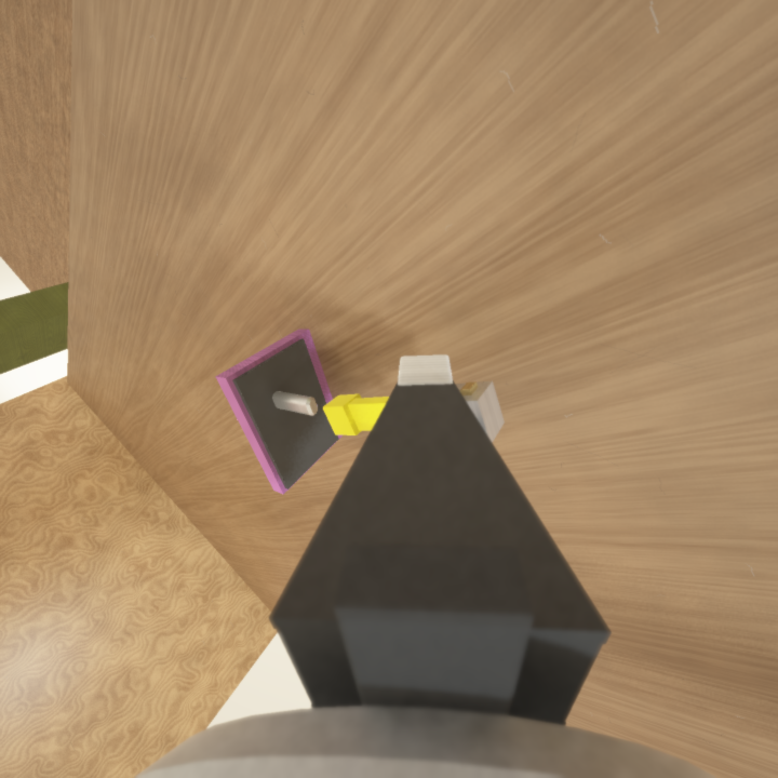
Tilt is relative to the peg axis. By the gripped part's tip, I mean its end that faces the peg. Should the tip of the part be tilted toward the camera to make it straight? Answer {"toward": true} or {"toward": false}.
{"toward": true}
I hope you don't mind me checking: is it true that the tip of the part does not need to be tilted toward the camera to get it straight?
No
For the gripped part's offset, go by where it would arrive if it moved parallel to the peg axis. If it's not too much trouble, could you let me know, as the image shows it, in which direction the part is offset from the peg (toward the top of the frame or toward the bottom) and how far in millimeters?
Toward the bottom of the frame, 1.7 mm
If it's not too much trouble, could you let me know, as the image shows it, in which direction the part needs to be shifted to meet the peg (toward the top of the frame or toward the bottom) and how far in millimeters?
Toward the top of the frame, 1.7 mm
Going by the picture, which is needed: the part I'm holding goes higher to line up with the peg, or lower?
higher
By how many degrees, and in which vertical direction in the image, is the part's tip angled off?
8° down
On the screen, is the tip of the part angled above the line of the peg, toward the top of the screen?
No
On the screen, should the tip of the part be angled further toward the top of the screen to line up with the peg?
Yes
